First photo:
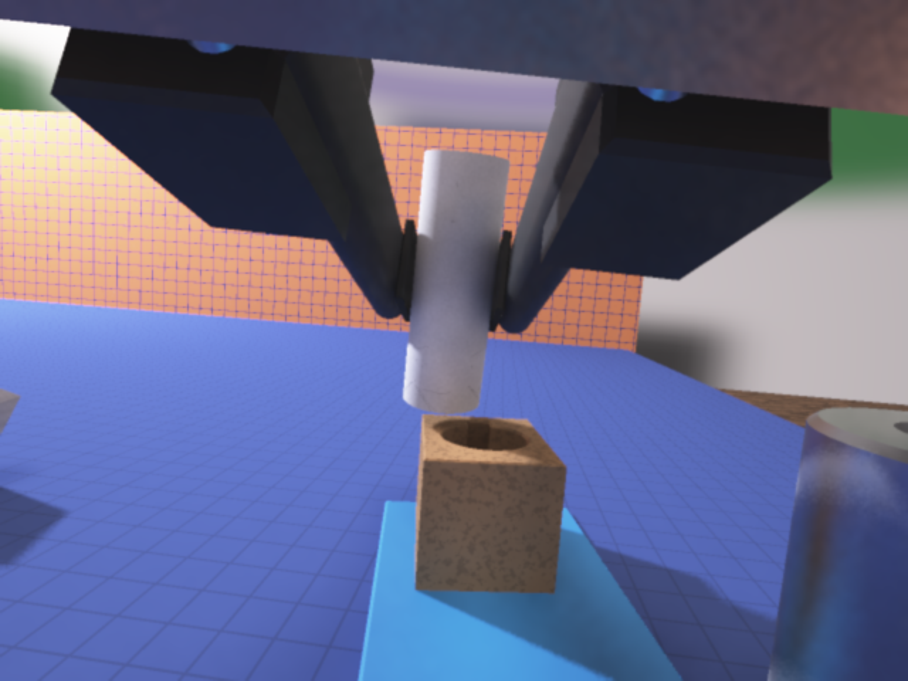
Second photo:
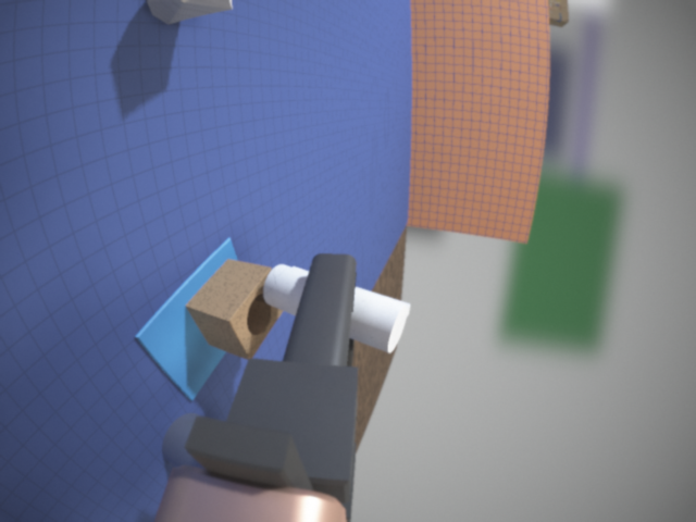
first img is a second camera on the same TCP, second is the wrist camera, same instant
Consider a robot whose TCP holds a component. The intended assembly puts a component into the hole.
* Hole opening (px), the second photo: [260, 314]
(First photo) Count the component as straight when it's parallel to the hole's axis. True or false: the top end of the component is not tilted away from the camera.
True
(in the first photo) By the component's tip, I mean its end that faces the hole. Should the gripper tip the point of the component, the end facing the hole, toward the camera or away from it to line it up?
Toward the camera
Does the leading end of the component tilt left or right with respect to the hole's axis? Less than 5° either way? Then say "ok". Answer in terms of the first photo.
ok
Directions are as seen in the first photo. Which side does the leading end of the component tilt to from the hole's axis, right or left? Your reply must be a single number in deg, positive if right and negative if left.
-2
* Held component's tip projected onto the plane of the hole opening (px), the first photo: [439, 420]
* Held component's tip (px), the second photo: [277, 285]
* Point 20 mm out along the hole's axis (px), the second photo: [293, 323]
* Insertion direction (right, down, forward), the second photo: [-0.94, -0.15, 0.32]
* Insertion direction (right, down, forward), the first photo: [-0.07, 0.99, 0.10]
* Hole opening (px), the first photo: [484, 435]
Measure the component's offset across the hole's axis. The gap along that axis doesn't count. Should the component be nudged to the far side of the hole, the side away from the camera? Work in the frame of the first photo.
No
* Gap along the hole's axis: 6.4 mm
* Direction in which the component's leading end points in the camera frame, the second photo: [-0.88, -0.26, 0.40]
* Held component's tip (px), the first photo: [441, 398]
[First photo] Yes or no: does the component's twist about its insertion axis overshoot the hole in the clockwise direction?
Yes
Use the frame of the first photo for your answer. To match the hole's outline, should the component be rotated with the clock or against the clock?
against
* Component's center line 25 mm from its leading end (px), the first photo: [450, 312]
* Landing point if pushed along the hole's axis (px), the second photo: [267, 282]
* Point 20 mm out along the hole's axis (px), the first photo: [490, 360]
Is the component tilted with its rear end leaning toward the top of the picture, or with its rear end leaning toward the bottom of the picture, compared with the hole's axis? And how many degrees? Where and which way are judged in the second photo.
7° down
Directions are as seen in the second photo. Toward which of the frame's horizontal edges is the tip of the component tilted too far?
Toward the top edge
